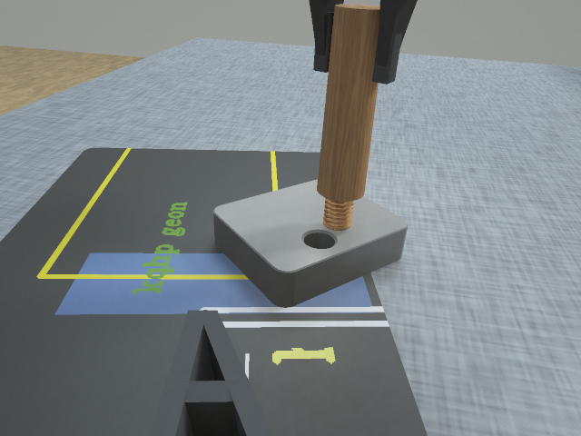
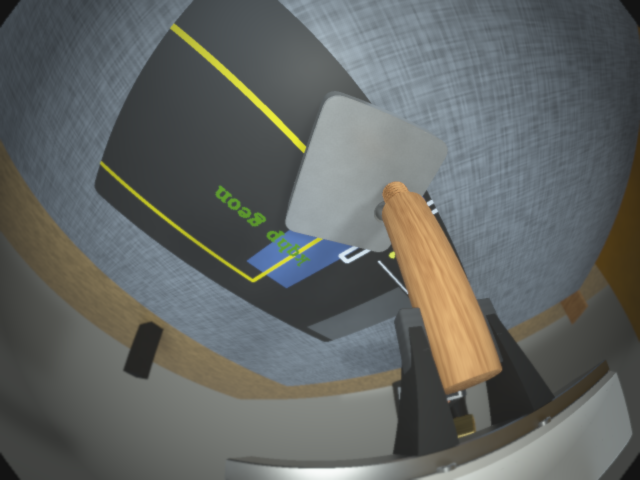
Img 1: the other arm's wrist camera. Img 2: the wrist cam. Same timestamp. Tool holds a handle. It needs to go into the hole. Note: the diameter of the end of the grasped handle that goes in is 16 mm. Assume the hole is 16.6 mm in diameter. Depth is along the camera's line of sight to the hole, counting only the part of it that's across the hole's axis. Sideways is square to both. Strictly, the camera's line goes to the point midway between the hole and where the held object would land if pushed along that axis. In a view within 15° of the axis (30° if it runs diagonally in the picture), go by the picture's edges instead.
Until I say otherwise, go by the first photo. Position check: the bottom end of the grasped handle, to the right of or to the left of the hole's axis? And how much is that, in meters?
0.0084 m right
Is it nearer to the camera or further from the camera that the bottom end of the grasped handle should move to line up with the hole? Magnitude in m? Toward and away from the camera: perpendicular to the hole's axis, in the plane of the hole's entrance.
0.0137 m nearer
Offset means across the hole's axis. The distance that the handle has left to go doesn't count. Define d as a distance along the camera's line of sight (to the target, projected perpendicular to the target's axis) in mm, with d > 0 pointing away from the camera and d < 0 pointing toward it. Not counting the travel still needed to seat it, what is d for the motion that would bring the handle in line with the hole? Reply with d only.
-13.7
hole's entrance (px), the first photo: (319, 238)
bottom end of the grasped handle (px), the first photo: (336, 223)
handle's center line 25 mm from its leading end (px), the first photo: (341, 182)
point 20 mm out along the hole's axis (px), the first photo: (322, 205)
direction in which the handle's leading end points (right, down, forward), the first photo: [-0.05, 0.87, 0.50]
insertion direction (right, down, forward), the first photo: [-0.05, 0.87, 0.50]
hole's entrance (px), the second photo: (388, 212)
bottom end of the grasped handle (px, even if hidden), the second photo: (394, 192)
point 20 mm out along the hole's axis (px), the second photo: (396, 232)
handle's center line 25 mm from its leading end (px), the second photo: (407, 217)
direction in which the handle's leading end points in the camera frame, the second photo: [-0.01, -0.66, 0.75]
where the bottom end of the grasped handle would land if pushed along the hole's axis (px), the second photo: (393, 190)
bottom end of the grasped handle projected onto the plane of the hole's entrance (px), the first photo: (336, 227)
